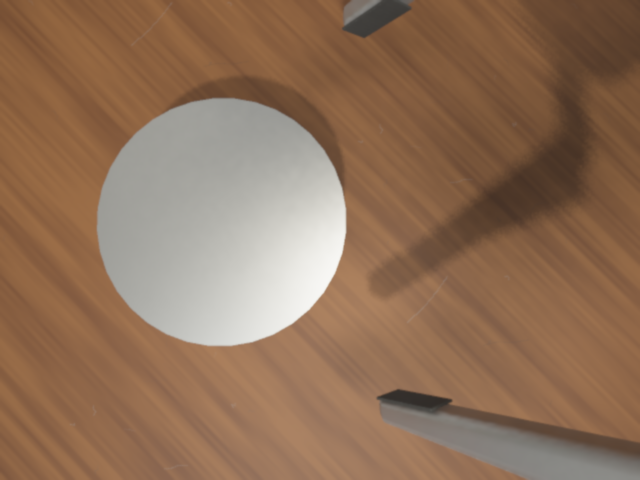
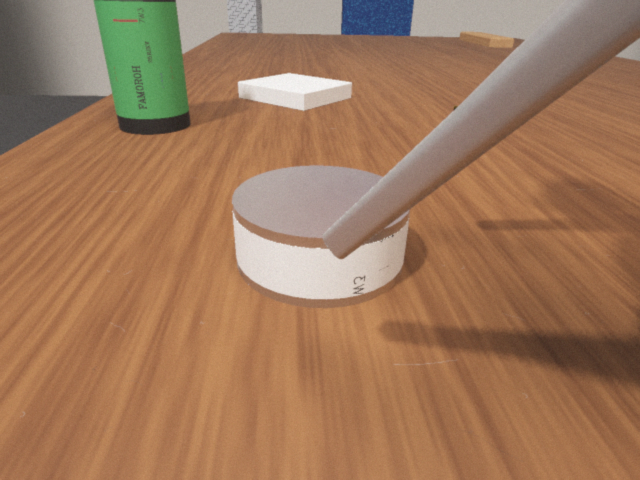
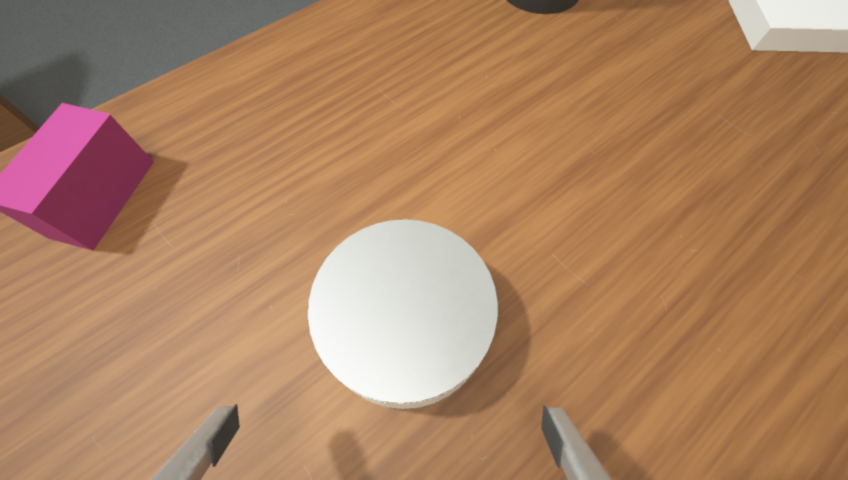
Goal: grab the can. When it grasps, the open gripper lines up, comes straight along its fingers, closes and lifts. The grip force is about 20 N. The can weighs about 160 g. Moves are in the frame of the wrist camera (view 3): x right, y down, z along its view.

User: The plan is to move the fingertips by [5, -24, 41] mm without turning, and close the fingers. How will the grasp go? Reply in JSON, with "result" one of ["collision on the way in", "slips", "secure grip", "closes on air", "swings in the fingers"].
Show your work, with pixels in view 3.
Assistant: Open fingertips: [289, 326] and [528, 327]
Their height above the table: 26 mm
Way in: clear.
The fingers overlap it by 15 mm from their tips.
Width at the pads: 83 mm
Once gripped, the pads press on it about 5° from head-on.
Weight: about 160 g
Center of mass: [404, 313]
The pads can hold that.
Answer: {"result": "secure grip"}
